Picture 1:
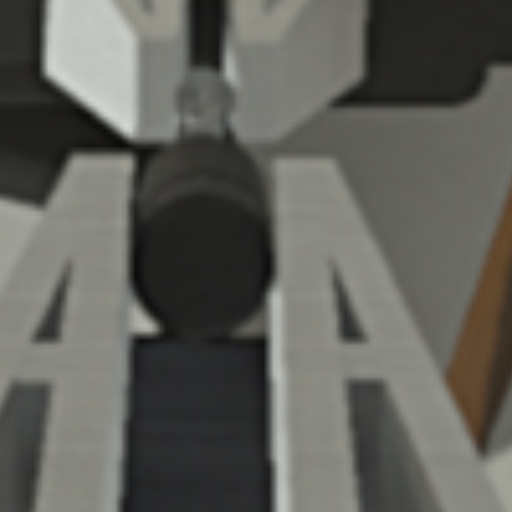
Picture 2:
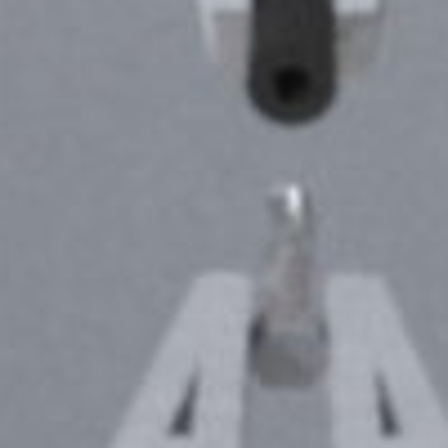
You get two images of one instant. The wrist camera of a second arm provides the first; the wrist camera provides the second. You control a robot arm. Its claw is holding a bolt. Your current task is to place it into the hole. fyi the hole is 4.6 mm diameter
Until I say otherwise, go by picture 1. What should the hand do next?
It's lined up and straight, so slide it straight in.
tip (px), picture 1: (204, 138)
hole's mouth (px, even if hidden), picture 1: (203, 195)
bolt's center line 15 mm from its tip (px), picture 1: (205, 112)
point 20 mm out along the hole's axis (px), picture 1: (204, 149)
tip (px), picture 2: (289, 203)
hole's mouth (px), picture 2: (291, 85)
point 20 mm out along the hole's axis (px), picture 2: (290, 174)
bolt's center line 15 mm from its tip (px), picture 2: (288, 292)
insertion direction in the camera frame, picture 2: [-0.05, -0.45, 0.89]
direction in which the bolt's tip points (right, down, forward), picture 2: [-0.06, -0.45, 0.89]
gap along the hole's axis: 25.6 mm
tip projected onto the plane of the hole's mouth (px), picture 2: (291, 85)
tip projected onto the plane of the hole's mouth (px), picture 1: (203, 195)
